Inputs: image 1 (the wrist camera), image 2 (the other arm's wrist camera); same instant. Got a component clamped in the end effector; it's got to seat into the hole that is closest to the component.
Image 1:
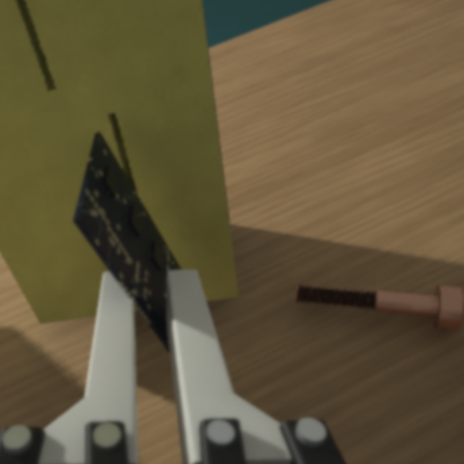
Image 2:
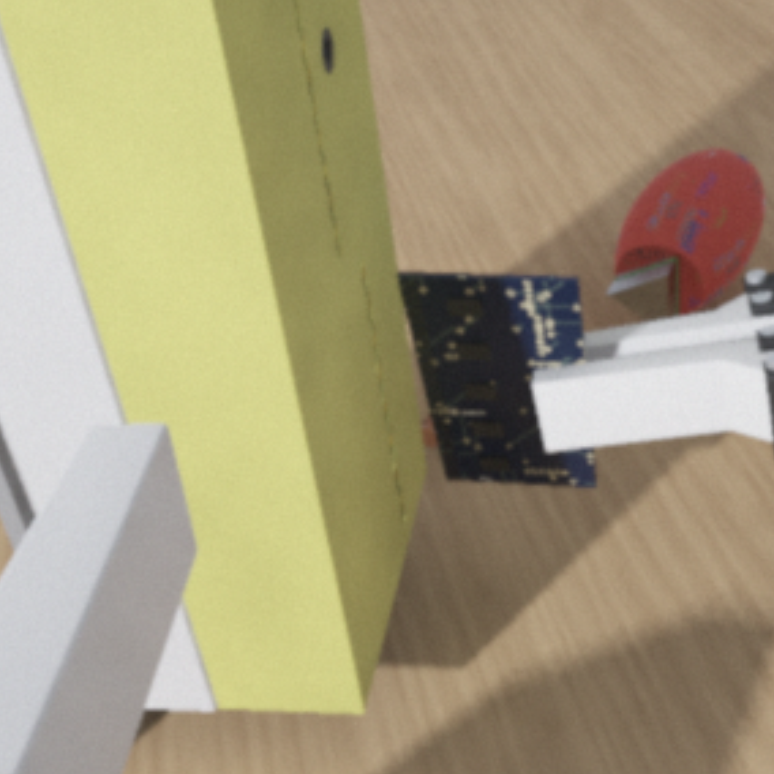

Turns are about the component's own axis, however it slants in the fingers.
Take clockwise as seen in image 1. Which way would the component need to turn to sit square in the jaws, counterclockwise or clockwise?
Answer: clockwise
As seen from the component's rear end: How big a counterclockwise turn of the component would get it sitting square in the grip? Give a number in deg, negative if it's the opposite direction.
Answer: -25
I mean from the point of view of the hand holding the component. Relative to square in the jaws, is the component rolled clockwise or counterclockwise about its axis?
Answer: counterclockwise
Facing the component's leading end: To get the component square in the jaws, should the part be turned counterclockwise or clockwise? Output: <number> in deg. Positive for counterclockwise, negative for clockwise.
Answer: 25
